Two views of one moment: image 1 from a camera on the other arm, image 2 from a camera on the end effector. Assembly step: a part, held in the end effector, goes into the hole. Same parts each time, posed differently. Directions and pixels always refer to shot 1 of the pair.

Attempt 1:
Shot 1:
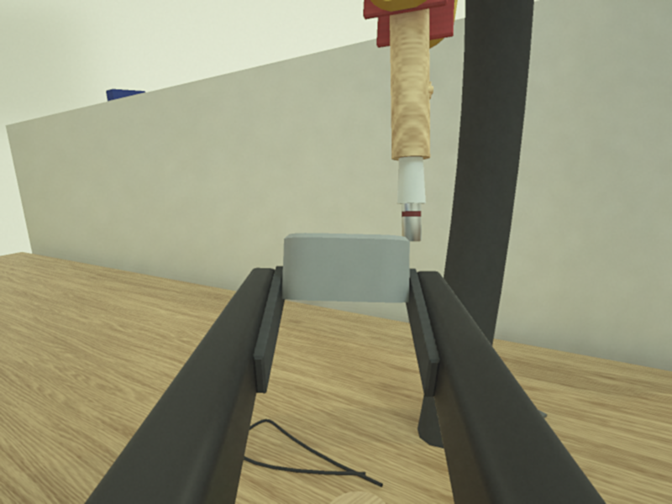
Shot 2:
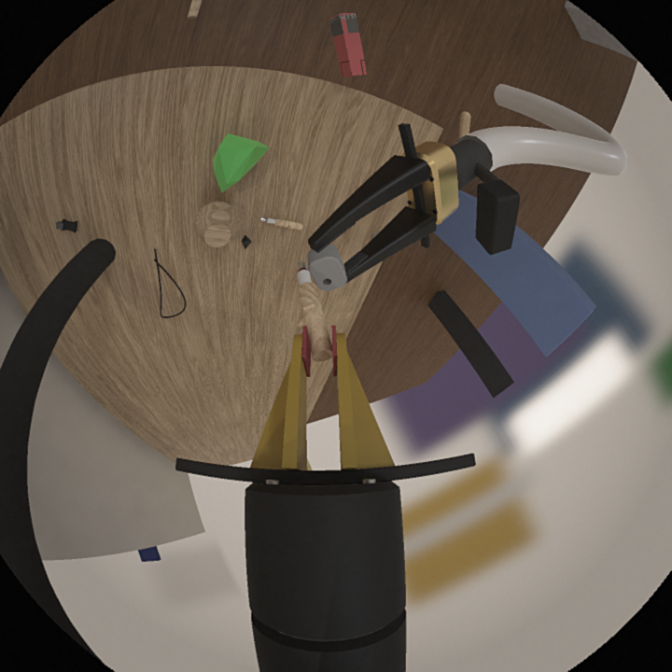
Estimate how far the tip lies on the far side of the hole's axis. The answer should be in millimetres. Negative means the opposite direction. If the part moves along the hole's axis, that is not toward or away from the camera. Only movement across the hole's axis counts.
10.5
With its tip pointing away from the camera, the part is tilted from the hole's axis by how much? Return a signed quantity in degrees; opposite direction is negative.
7
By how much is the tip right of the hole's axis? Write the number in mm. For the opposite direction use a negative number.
23.3
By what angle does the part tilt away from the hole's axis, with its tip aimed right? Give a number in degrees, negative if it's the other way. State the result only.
2

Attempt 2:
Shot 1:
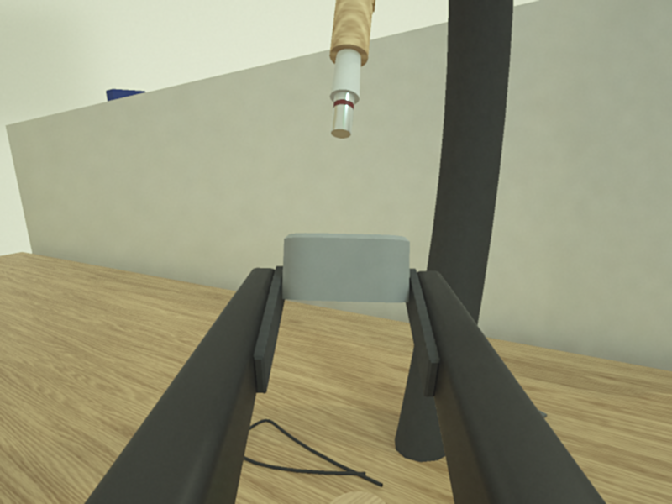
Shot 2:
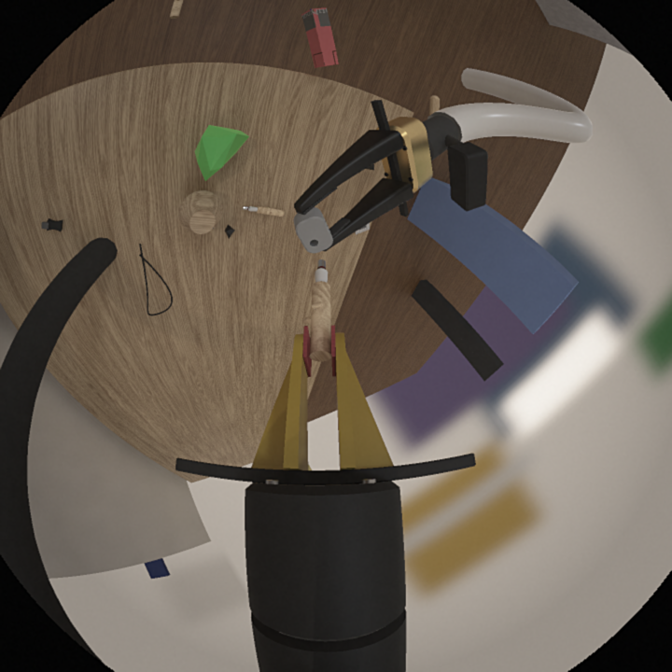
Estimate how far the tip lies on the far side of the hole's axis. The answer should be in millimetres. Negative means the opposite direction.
-2.1
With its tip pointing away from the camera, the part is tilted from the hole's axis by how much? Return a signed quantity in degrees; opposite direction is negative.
-10
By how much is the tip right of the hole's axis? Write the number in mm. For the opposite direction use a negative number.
3.0
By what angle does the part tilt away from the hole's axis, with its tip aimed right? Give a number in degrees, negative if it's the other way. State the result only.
-4

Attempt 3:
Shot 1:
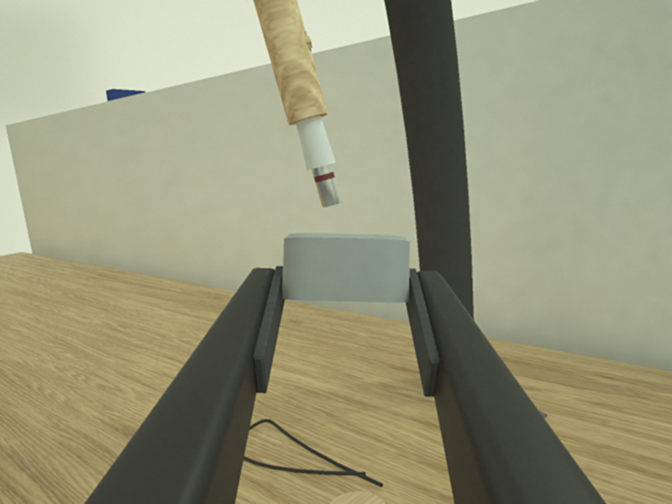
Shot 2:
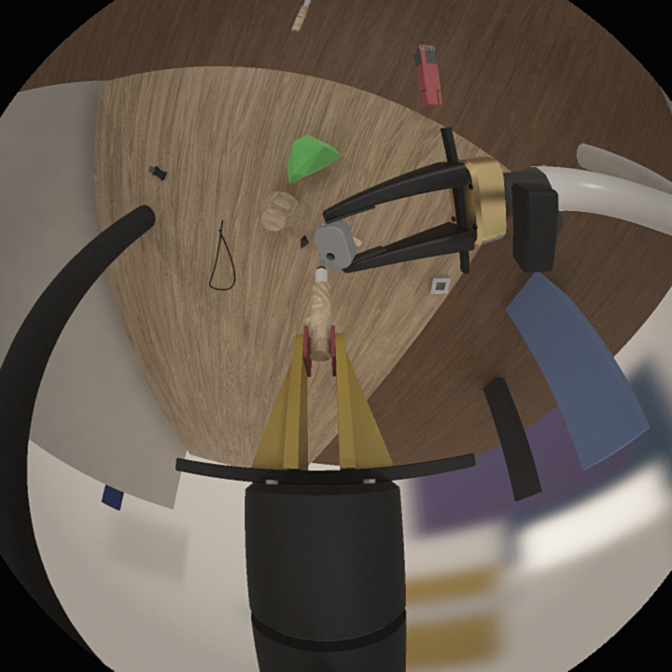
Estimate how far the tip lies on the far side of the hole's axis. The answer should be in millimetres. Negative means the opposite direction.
2.7
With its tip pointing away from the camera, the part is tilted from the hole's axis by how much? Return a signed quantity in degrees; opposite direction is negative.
14
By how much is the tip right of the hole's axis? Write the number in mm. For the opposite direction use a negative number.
1.2
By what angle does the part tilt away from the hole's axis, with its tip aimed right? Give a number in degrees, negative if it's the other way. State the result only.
17
